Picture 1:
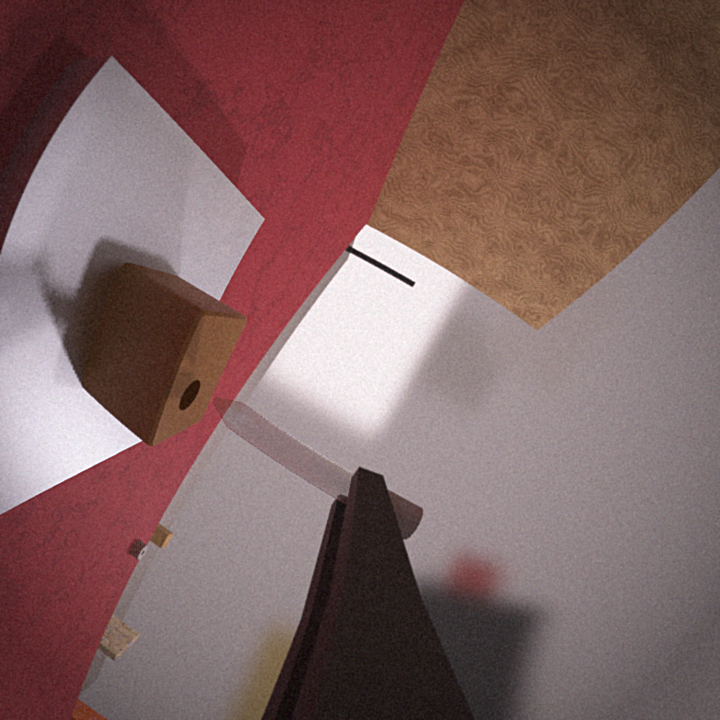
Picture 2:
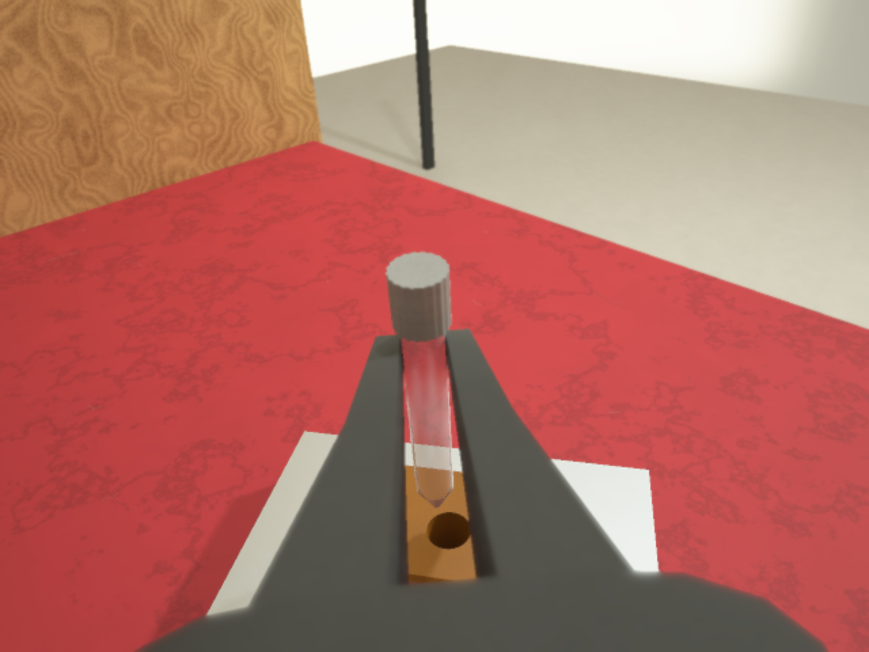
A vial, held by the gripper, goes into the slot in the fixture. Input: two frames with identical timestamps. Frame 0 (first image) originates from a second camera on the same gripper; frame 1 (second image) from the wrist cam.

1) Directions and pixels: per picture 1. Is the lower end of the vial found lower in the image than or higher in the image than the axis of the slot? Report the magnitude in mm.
higher, 3.9 mm
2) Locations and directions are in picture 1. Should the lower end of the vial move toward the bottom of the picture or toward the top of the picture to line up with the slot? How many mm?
down, 3.9 mm
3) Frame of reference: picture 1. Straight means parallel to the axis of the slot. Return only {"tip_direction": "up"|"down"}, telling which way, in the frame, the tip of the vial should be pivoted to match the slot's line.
{"tip_direction": "down"}
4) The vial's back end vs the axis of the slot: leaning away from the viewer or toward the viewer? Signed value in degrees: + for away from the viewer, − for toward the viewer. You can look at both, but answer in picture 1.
-4.6
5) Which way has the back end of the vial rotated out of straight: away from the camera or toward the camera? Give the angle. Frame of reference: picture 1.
Toward the camera, 4.6°
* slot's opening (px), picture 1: (189, 395)
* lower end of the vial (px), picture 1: (215, 400)
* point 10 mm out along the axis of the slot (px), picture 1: (210, 408)
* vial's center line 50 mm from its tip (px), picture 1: (325, 475)
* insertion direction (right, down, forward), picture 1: [-0.87, -0.49, -0.02]
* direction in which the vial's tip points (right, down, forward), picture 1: [-0.85, -0.52, 0.07]
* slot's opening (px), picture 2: (448, 530)
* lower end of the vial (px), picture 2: (436, 503)
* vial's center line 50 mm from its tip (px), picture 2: (427, 388)
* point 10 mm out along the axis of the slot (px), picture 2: (447, 508)
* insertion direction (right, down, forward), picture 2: [0.04, 0.83, 0.56]
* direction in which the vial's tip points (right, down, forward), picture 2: [0.04, 0.77, 0.64]
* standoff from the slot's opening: 10.0 mm
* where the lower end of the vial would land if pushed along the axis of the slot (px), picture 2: (437, 525)
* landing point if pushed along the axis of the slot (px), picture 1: (194, 386)
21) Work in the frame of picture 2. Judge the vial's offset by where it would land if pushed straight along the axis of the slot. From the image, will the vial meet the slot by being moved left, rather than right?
No
